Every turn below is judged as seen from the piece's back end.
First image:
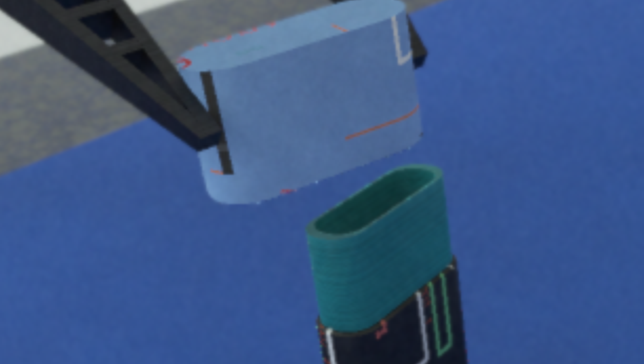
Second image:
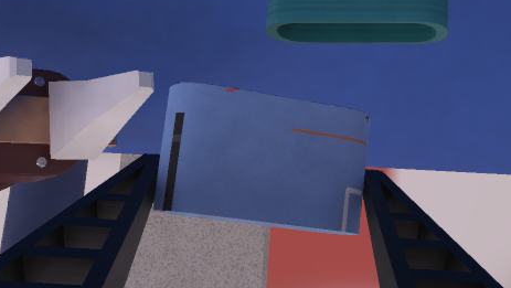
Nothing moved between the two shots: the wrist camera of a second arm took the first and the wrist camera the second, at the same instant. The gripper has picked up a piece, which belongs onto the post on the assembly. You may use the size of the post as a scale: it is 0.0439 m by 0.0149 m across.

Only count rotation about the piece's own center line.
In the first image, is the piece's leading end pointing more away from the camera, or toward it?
Away

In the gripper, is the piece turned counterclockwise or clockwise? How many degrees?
12° clockwise
